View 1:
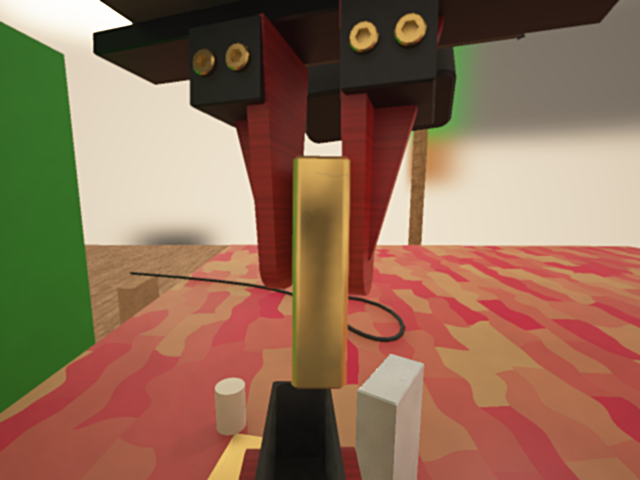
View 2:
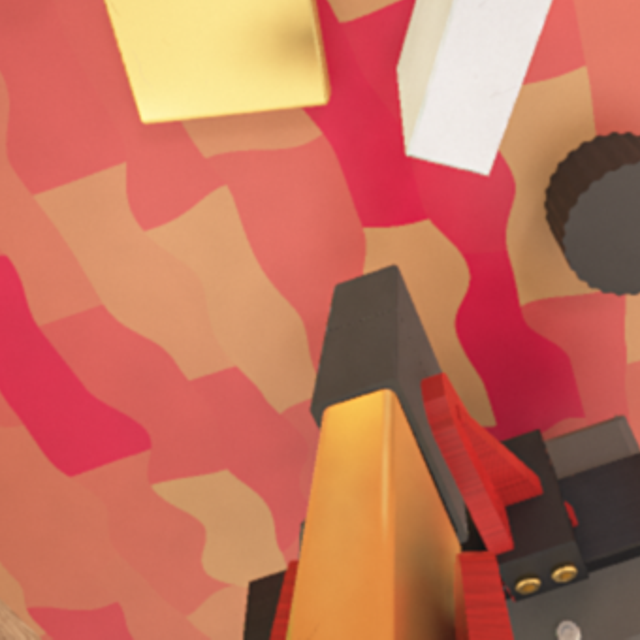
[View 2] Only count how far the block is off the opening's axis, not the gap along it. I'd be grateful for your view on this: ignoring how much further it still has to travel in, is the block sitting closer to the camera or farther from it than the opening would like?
closer

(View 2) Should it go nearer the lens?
No

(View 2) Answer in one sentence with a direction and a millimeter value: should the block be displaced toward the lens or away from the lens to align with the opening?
It should be displaced 10 mm away from the lens.

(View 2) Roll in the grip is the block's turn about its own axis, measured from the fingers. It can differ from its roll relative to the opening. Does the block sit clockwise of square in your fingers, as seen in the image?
No
